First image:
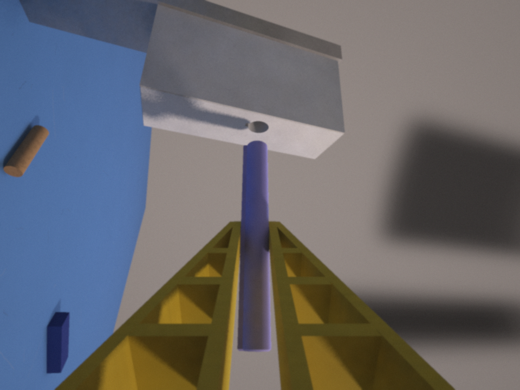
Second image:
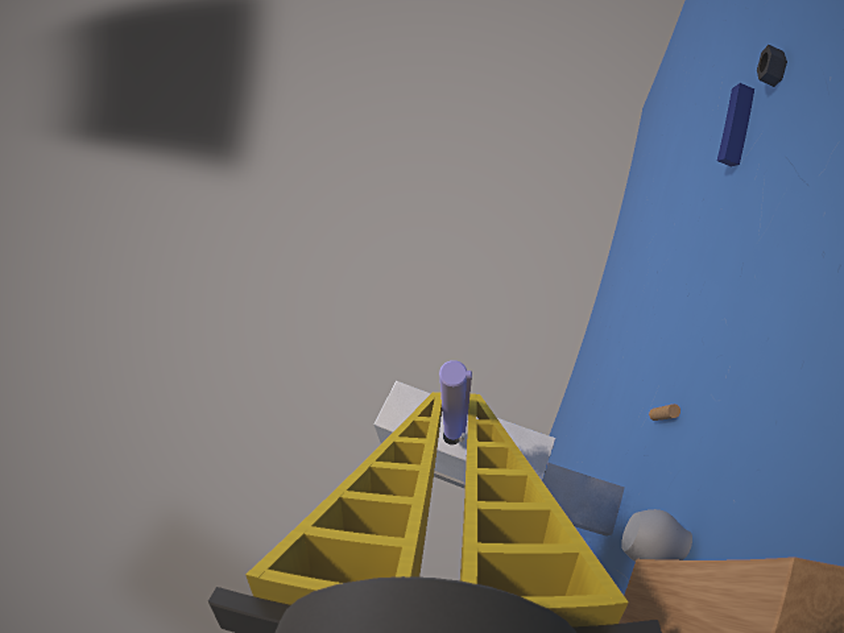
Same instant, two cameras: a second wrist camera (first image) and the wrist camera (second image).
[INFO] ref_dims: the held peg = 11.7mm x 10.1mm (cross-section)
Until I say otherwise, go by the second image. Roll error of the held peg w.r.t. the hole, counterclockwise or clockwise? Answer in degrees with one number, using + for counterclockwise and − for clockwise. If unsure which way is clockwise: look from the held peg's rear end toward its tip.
18
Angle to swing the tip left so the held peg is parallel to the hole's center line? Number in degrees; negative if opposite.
1
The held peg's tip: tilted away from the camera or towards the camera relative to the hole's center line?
away
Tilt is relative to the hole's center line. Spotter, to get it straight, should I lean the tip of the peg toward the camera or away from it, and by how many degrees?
Toward the camera, 6°
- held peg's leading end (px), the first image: (257, 146)
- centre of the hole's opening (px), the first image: (258, 127)
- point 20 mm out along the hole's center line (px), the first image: (257, 162)
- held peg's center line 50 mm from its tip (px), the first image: (256, 246)
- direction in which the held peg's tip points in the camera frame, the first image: [0.01, -0.89, 0.45]
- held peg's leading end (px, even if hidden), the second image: (453, 430)
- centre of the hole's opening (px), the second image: (452, 436)
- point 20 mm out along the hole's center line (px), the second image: (453, 423)
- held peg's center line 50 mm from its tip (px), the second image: (453, 403)
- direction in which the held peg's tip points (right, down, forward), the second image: [0.06, 0.47, 0.88]
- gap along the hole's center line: 11 mm
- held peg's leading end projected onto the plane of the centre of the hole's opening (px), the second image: (452, 437)
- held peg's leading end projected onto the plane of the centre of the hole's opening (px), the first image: (257, 126)
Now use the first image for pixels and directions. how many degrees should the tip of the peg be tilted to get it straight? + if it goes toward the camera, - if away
+6°
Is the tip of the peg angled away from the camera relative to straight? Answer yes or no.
yes
